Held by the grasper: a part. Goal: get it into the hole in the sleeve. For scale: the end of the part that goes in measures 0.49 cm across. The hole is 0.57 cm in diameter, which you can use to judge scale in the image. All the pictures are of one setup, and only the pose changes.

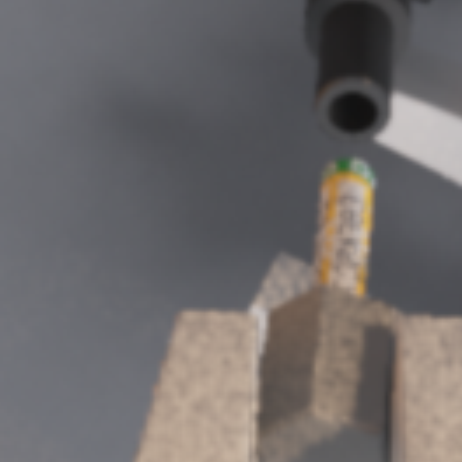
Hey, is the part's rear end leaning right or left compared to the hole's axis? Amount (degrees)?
1.6 degrees left

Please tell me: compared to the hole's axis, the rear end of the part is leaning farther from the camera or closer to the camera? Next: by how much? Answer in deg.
4.3 degrees farther

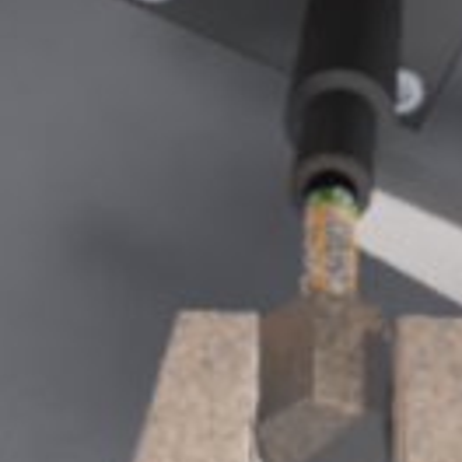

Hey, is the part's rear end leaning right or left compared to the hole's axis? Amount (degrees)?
3.4 degrees right

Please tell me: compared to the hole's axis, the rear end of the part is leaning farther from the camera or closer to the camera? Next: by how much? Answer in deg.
5.8 degrees farther

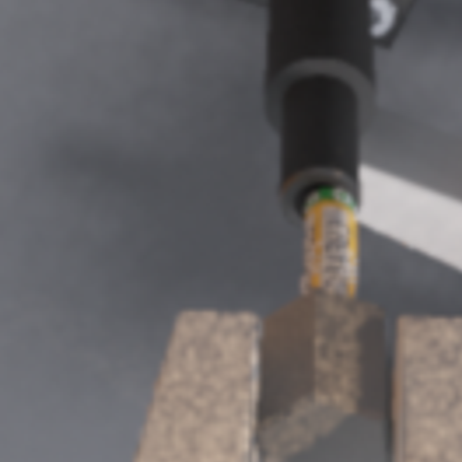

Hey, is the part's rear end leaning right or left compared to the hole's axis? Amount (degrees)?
1.1 degrees left

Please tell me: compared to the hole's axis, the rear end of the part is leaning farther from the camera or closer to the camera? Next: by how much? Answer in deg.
6.1 degrees closer

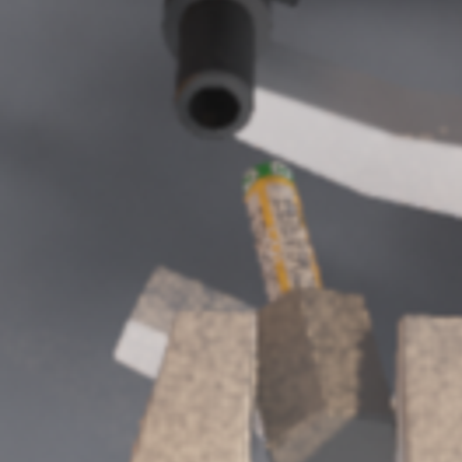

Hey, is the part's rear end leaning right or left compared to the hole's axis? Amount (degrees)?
8.7 degrees right

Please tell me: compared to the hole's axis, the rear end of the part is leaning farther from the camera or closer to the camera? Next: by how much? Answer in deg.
5.1 degrees farther

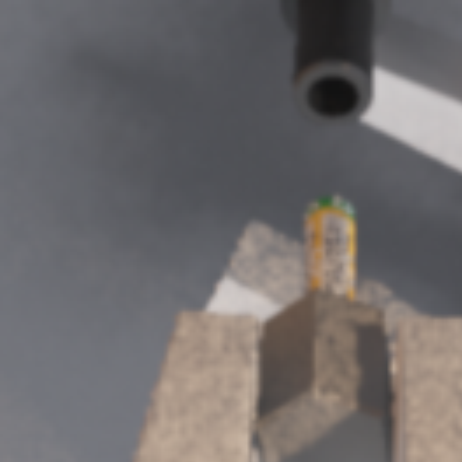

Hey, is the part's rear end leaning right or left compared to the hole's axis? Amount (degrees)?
0.1 degrees right

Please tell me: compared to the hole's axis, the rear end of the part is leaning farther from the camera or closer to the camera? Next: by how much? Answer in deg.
9.5 degrees closer

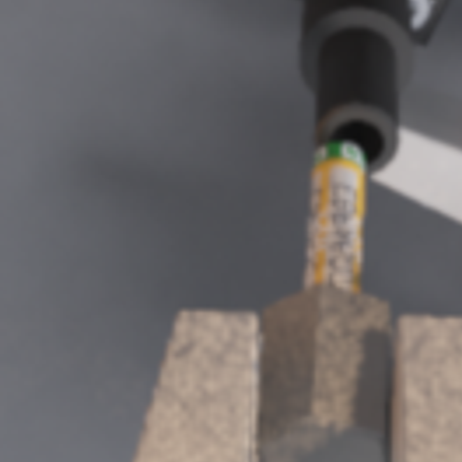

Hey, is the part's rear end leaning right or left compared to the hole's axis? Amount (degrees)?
1.5 degrees left

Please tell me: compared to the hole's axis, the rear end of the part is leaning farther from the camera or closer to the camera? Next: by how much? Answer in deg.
12.1 degrees farther

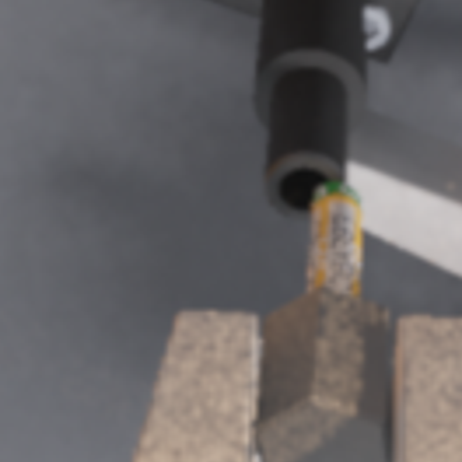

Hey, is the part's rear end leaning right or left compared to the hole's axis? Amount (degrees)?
1.3 degrees left

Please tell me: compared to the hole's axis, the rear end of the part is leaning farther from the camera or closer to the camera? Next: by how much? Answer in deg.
0.7 degrees closer

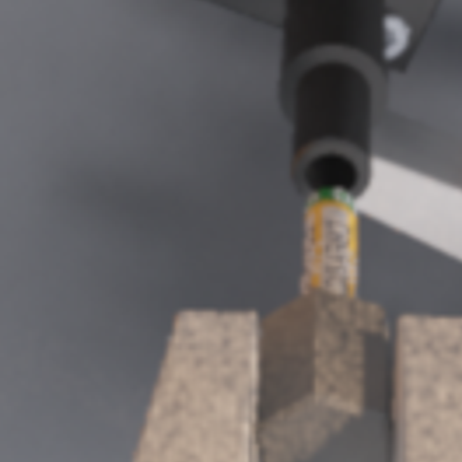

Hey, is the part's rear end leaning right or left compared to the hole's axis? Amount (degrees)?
0.0 degrees

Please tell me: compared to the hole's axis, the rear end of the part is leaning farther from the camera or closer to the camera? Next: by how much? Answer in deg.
0.0 degrees
